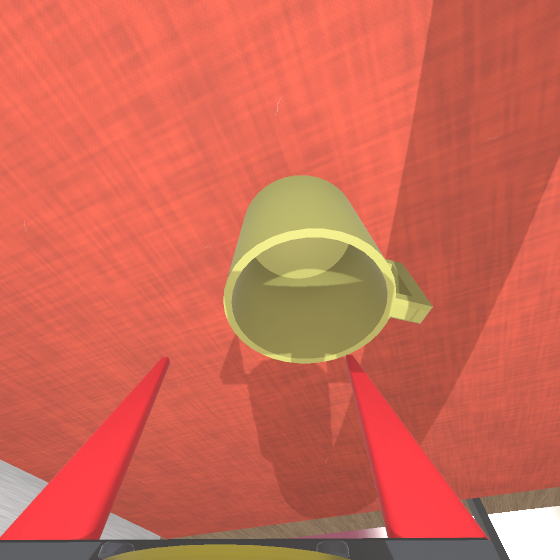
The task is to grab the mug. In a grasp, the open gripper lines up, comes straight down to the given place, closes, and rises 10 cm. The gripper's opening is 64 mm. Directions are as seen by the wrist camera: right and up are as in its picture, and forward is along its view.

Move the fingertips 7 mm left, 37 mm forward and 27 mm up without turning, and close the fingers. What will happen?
It's held firmly, and lifts cleanly.
